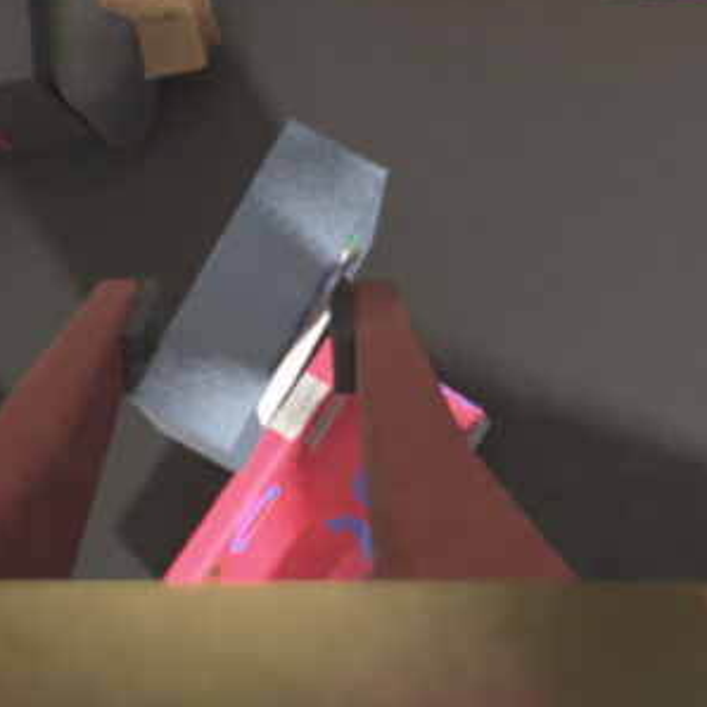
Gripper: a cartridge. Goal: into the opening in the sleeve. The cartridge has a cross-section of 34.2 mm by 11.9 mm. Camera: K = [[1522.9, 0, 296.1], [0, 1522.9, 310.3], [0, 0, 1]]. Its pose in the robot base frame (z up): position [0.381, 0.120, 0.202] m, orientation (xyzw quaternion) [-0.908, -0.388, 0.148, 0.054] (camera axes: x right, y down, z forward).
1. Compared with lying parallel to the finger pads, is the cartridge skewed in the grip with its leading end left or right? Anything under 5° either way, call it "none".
none
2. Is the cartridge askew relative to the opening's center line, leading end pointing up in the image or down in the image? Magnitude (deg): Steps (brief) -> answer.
Leading end at [266, 336]
30 mm back along its center line: [261, 294]
If it were straight, that would be at [199, 282]
The difference has a component of 12.8 px down in the image
At about 8.9 px/mm, that's 12.8 / 8.9 = 1.4 mm
Its rear end leans asin(1.4 / 30) = 3° that way, so its leading end points up in the image
Final answer: 3° up
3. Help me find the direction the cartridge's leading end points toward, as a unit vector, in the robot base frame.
[-0.19, -0.14, -0.97]
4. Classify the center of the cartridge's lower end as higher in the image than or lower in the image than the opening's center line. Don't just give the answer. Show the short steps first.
Leading end at [266, 336], opening at [310, 506]
Gap along the axis ≈ 2.5 mm
Pushed straight in, it lands at [271, 340]
Its miss has a component of 167.3 px up in the image
Scale that way ≈ 7.75 px/mm
Offset = 167.3 / 7.75 = 21.6 mm
Final answer: higher
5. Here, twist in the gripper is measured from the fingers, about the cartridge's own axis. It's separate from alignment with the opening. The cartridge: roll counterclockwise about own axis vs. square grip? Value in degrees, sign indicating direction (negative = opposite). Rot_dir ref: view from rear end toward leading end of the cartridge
-29
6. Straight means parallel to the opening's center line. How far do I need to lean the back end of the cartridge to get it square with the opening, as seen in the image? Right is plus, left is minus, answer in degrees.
-13°
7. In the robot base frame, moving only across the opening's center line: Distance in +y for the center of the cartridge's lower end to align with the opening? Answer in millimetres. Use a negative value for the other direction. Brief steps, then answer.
Move right ≈ 5.2 mm, along [0.67, 0.74, 0.00]
Move down in the image ≈ 21.6 mm, along [0.74, -0.67, 0.00]
y: 5.2 × 0.74 + 21.6 × -0.67 = -10.6 mm
Final answer: -10.6
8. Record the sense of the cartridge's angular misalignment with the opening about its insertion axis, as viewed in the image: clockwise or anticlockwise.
anticlockwise
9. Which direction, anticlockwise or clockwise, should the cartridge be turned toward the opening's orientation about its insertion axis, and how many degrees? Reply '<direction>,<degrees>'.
clockwise,6
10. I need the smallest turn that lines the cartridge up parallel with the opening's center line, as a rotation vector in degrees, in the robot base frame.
[8, -11, 0]
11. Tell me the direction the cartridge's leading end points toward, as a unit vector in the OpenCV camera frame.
[0.00, 0.17, 0.99]
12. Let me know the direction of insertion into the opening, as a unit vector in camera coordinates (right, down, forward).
[0.23, 0.21, 0.95]
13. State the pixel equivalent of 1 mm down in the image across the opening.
8.0
